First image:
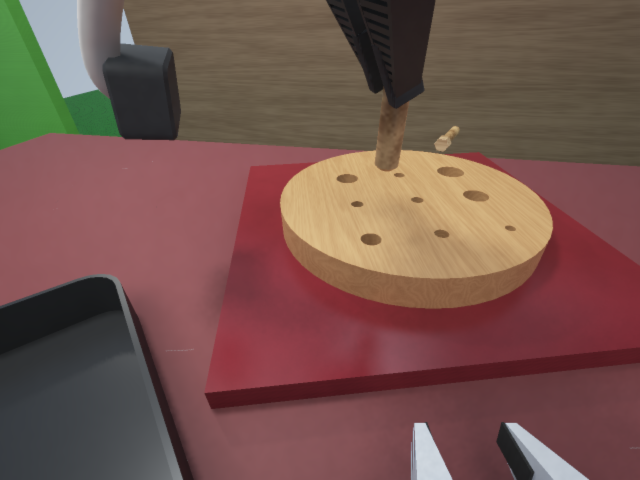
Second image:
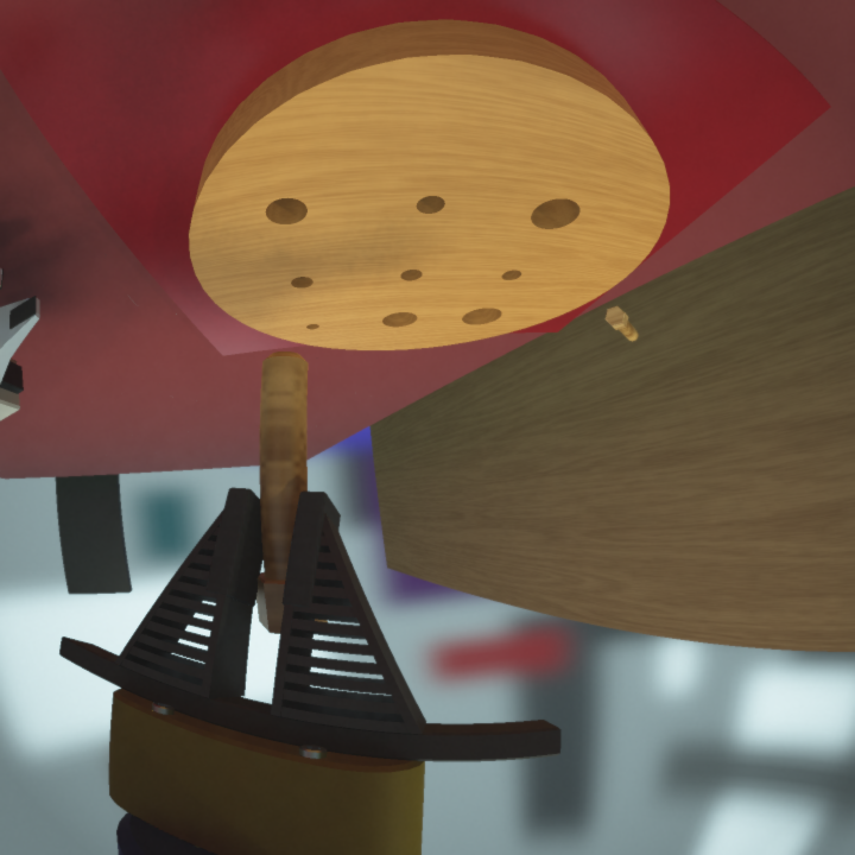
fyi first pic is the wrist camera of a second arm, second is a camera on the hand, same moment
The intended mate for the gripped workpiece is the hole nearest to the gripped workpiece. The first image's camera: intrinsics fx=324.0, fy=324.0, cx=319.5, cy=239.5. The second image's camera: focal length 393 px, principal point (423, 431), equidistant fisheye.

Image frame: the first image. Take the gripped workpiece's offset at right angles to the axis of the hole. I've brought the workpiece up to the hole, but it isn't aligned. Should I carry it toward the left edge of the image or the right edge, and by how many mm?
The left edge, 5 mm

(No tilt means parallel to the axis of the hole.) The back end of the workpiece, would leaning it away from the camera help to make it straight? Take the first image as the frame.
Yes

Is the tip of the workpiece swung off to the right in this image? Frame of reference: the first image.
No.

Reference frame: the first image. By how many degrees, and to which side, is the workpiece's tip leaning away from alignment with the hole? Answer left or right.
2.4 degrees, left

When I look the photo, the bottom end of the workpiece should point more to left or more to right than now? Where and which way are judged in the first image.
right
